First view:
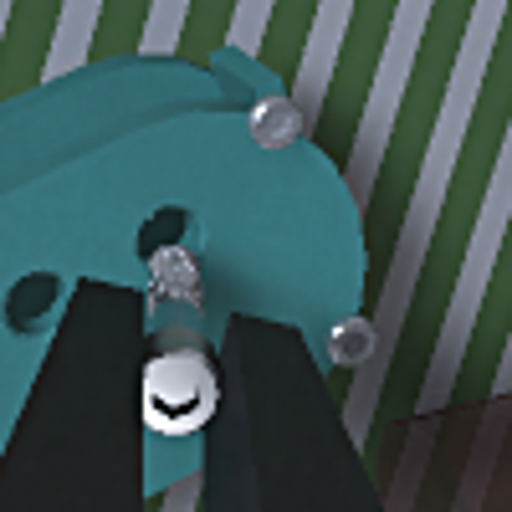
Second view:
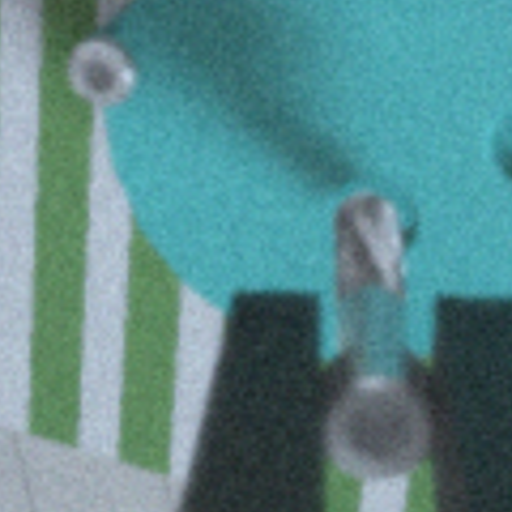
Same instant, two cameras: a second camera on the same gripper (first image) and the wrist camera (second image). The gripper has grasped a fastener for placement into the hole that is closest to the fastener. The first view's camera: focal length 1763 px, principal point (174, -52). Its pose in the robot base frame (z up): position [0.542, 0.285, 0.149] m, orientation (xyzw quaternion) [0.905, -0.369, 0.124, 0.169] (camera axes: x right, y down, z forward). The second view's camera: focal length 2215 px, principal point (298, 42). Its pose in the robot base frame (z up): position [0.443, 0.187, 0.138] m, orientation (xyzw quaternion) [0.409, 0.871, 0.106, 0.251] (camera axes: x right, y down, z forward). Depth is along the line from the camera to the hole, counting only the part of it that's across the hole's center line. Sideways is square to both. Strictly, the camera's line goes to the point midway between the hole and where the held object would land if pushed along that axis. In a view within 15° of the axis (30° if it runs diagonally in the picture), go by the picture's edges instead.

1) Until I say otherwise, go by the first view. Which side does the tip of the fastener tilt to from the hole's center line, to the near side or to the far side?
far side
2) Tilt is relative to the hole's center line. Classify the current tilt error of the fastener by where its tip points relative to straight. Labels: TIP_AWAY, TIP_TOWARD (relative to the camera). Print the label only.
TIP_AWAY
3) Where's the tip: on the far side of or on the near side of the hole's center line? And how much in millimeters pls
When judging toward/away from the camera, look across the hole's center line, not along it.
far side, 1 mm
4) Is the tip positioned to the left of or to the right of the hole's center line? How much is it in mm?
left, 2 mm
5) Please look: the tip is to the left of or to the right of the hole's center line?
left
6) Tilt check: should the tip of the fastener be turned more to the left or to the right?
left
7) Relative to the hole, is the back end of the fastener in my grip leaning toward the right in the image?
No
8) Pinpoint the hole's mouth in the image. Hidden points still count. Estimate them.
(171, 240)
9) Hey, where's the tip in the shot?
(175, 267)
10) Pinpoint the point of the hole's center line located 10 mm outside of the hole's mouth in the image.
(208, 278)
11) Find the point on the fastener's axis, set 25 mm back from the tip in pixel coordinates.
(175, 373)
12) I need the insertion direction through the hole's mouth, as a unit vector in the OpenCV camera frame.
[-0.35, -0.21, 0.91]
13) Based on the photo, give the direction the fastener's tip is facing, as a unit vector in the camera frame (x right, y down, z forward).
[0.00, -0.18, 0.98]
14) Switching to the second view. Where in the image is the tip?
(365, 220)
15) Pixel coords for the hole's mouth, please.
(372, 216)
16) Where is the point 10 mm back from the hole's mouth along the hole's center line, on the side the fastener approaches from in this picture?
(329, 278)
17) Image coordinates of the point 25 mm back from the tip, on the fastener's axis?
(376, 398)
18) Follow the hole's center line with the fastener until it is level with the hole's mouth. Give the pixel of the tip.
(379, 200)
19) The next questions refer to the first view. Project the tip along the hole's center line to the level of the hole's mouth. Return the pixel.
(163, 254)
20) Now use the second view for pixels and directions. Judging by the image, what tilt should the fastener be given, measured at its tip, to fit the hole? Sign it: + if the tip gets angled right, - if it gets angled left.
17.1°
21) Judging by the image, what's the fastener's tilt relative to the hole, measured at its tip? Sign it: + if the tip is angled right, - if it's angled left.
-17.1°
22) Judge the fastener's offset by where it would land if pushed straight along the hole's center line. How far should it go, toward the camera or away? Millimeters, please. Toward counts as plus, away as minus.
-2 mm
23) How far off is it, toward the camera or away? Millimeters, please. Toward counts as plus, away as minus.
+2 mm
